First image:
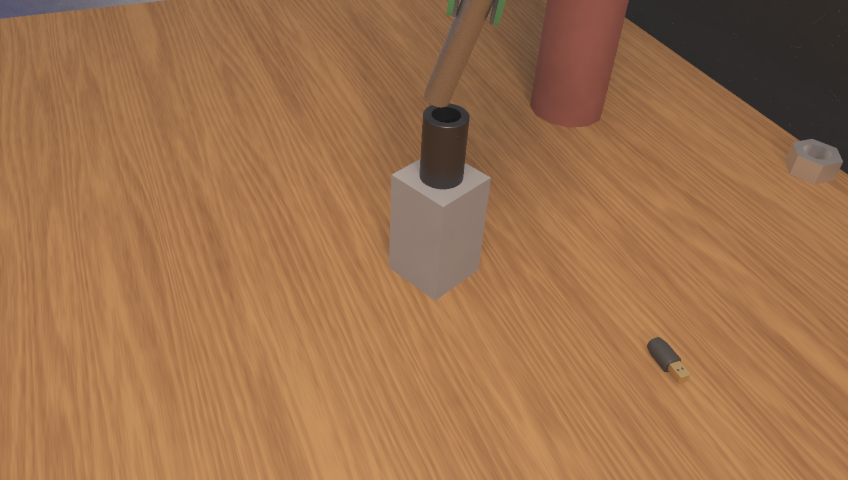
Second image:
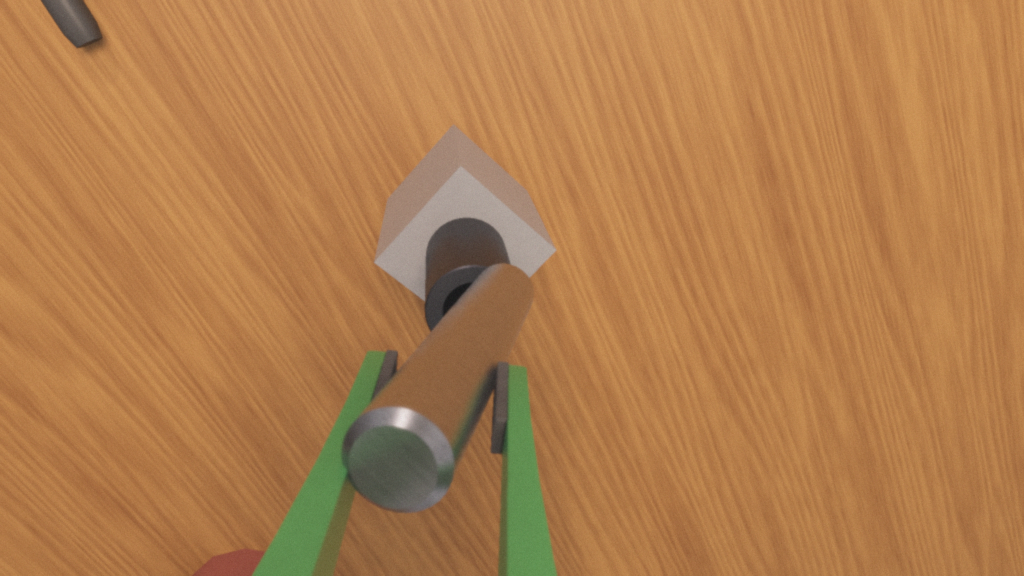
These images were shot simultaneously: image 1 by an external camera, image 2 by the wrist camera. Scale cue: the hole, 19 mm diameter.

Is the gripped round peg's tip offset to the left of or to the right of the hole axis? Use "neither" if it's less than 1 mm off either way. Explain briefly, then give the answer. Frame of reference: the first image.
Leading end at (435,100), hole at (446,114)
Gap along the axis ≈ 18.0 mm
Pushed straight in, it lands at (434,126)
Its miss has a component of 11.5 px to the left
Scale that way ≈ 1.61 px/mm
Offset = 11.5 / 1.61 = 7.1 mm
Answer: left

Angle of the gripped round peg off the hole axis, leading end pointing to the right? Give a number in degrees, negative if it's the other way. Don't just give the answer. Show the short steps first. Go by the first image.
Leading end at (435,100)
50 mm back along its center line: (464,31)
If it were straight, that would be at (441,20)
The difference has a component of 24.0 px to the right
At about 1.82 px/mm, that's 24.0 / 1.82 = 13.2 mm
Its back end leans asin(13.2 / 50) = 15° that way, so its leading end points to the left
Answer: -15

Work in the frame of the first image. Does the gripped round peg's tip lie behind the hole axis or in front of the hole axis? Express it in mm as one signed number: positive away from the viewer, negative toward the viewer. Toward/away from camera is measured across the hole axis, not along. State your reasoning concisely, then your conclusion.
The first image: leading end at (435,100), hole at (446,114)
The second image: leading end at (505,291), hole at (473,311)
Let g be the gap along the axis, d the offset away from the first image's camera, and s the offset to the right in the first image
s ≈ -7.1 mm
In the first image it looks 8.1 mm out along the axis: 0.86 g + 0.51 d = 8.1
In the second image it looks -4.1 mm out along the axis: 0.43 g + 0.89 d - 0.13 s = -4.1
Solving: g = 17.9 mm, d = -14.3 mm
Answer: -14.3

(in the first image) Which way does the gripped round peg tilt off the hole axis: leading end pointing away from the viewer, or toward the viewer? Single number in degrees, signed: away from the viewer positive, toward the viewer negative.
+8

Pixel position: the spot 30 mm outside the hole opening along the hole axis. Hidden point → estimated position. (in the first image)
(449,71)

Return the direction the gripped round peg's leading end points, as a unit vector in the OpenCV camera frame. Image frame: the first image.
[-0.30, 0.61, 0.73]

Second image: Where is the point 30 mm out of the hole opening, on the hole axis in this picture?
(480,359)

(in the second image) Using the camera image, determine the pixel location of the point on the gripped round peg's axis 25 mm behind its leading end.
(488,318)

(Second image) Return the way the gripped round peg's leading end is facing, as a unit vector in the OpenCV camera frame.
[0.14, -0.25, 0.96]

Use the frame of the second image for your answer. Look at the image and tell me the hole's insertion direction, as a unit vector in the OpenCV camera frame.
[-0.12, -0.39, 0.91]

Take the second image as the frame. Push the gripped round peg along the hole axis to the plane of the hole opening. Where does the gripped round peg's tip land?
(499,267)
